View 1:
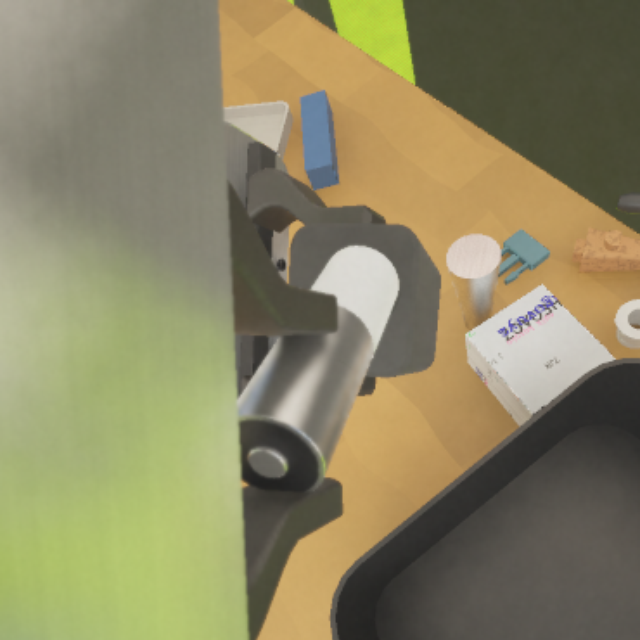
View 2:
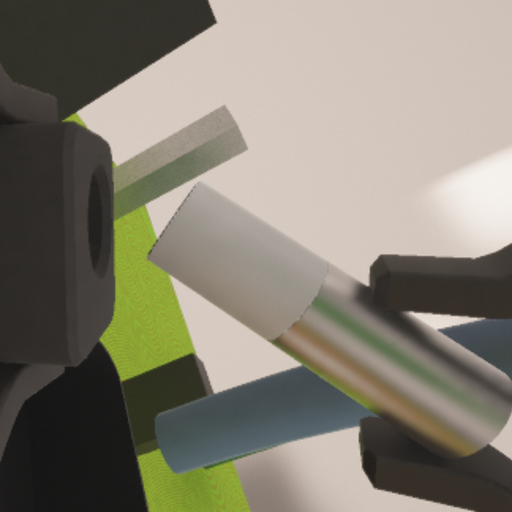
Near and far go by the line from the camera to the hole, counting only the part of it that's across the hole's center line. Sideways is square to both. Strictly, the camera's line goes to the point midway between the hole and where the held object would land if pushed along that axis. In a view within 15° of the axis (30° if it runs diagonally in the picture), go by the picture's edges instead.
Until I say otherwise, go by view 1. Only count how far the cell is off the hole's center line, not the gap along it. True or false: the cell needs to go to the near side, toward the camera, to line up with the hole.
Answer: False

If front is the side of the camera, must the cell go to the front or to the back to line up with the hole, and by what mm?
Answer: To the back, 4.0 mm.

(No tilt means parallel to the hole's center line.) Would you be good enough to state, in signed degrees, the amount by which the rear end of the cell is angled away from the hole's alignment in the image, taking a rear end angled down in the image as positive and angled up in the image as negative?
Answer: +31°

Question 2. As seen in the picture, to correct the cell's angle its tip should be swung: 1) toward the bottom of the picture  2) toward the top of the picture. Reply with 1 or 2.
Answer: 1

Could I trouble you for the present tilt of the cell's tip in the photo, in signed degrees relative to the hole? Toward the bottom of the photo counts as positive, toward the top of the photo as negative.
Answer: -31°
